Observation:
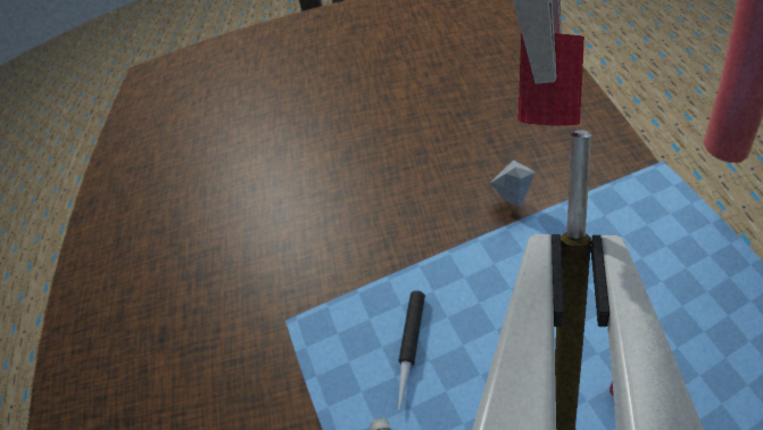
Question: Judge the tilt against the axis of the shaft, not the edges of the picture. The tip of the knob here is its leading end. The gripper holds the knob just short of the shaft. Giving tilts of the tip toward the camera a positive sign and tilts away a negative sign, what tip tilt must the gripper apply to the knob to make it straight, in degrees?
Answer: -7.8°

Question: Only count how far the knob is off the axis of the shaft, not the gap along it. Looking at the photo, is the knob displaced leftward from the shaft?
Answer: Yes

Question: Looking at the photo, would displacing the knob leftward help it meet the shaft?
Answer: No
